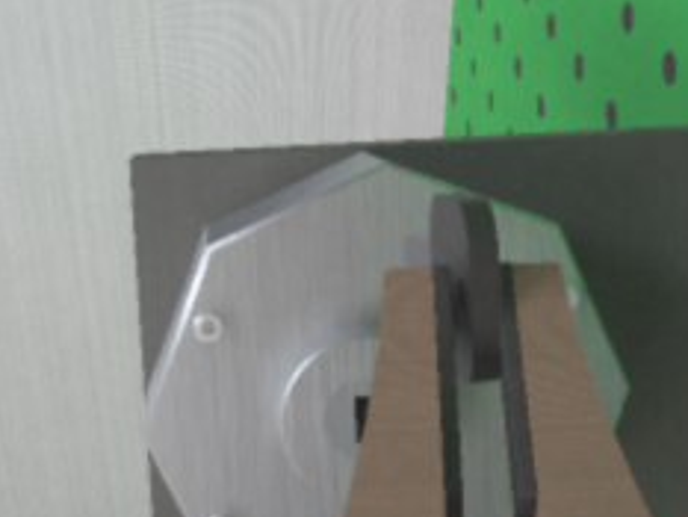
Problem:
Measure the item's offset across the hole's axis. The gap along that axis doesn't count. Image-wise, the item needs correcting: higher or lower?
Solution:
Lower

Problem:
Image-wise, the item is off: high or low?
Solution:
High

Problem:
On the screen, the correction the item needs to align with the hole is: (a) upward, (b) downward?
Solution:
(b) downward

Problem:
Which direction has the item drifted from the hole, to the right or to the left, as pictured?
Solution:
It has drifted to the right.

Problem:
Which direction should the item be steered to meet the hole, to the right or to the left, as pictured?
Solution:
It should be steered to the left.

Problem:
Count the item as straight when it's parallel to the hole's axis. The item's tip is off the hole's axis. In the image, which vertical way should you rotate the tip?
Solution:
Up

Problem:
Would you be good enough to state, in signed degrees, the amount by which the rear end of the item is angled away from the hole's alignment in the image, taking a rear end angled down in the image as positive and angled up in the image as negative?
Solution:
-2°

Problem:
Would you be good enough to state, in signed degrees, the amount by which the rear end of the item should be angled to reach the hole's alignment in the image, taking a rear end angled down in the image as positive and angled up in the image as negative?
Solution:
+2°
